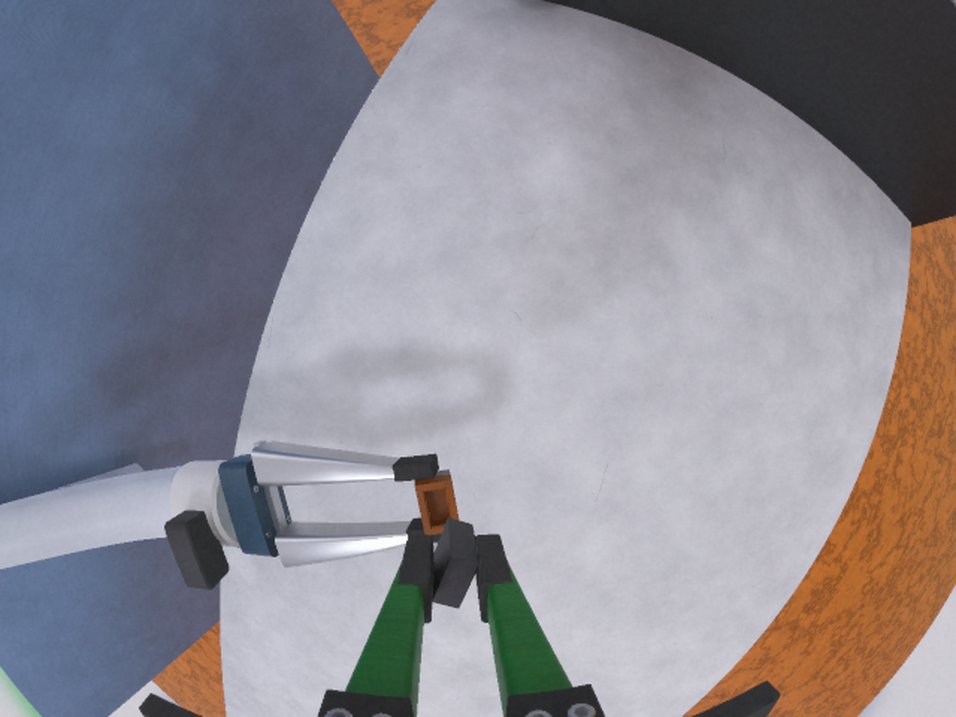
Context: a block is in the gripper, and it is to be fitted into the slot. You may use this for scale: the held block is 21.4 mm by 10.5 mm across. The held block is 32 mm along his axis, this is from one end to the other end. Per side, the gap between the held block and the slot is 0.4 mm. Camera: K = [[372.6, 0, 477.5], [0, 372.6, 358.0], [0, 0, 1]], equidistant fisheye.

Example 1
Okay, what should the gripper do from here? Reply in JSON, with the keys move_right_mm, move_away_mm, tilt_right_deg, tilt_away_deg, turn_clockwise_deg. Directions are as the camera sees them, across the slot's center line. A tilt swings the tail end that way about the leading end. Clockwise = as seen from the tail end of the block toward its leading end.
{"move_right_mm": -4.1, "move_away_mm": 8.0, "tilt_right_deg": 3, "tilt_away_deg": -2, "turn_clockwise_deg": -29}

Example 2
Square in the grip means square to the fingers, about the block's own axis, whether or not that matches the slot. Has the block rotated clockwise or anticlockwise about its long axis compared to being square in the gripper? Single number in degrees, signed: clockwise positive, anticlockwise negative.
20

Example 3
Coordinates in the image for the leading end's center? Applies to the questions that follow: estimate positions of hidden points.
(451, 541)

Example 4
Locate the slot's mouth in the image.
(438, 508)

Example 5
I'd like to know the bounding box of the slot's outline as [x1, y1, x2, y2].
[424, 489, 451, 527]

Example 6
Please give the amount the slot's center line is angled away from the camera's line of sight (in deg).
22°

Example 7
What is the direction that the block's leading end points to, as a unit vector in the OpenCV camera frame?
[-0.09, -0.01, 1.00]

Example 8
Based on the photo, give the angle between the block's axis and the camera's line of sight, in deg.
29°

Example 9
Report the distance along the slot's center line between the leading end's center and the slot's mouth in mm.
59.5 mm

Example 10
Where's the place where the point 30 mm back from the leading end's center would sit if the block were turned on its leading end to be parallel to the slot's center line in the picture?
(458, 578)

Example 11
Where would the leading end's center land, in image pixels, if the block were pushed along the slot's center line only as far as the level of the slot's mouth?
(443, 495)

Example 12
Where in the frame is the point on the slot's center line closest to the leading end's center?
(444, 558)
